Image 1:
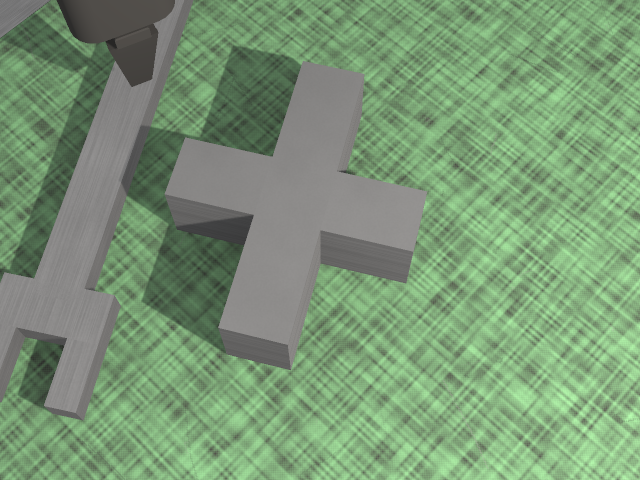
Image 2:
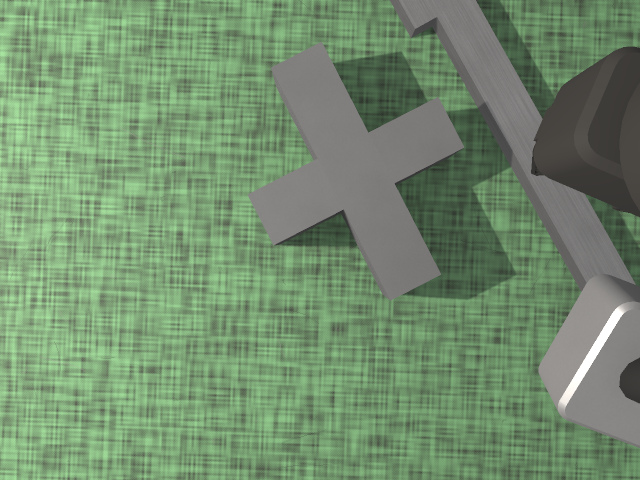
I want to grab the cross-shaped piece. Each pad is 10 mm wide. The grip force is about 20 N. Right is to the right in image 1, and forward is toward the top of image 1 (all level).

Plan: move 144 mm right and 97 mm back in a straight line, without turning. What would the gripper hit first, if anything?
The cross-shaped piece
